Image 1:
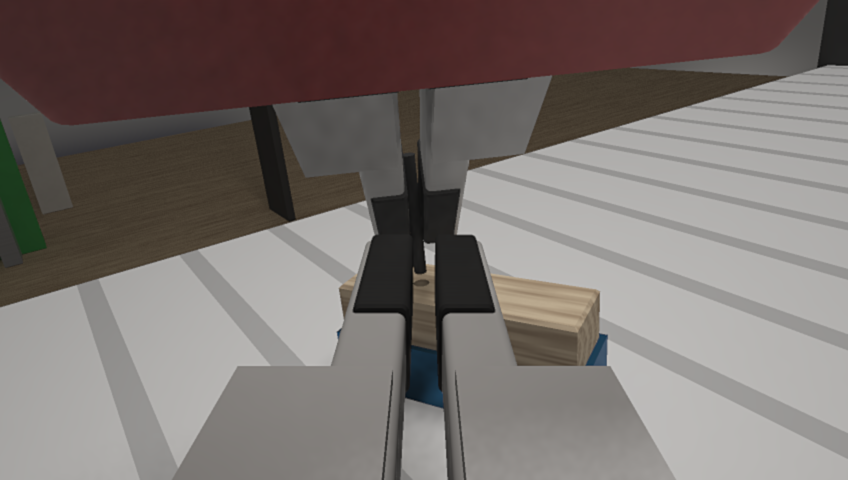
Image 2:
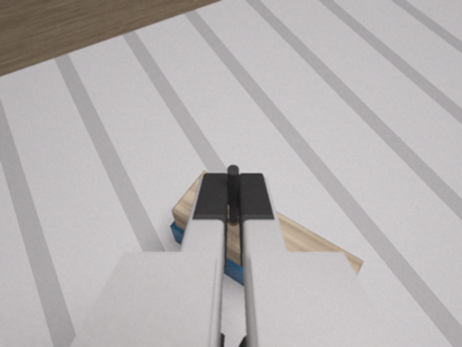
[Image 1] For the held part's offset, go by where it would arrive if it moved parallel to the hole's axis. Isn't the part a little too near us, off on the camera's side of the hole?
Yes
